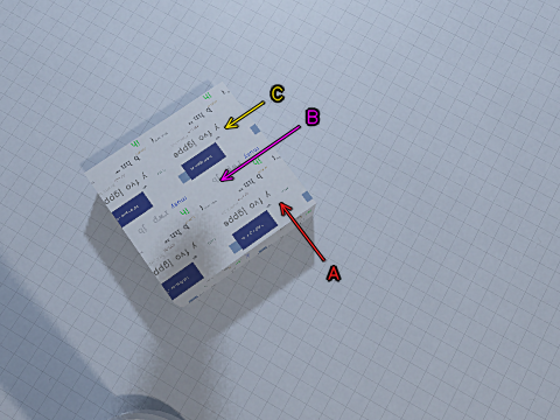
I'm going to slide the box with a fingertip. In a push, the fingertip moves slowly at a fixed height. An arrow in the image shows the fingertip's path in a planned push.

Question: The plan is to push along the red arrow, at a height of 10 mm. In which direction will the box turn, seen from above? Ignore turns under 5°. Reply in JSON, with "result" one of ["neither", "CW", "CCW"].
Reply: {"result": "CCW"}
